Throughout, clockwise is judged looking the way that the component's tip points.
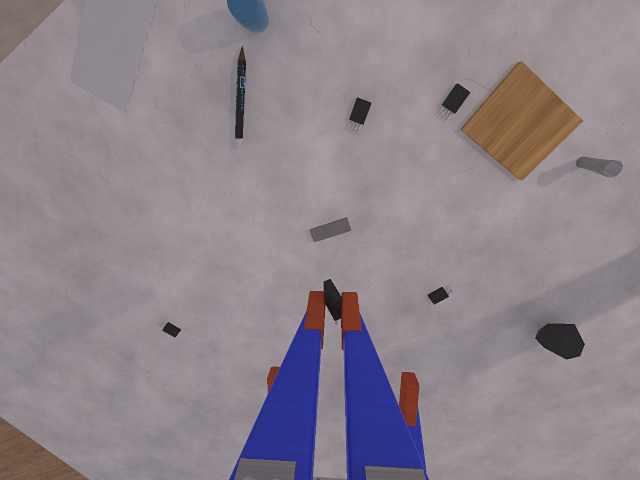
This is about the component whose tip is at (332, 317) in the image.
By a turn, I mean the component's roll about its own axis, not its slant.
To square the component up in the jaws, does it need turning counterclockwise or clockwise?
Clockwise
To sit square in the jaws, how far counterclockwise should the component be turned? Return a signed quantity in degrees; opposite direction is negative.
-27
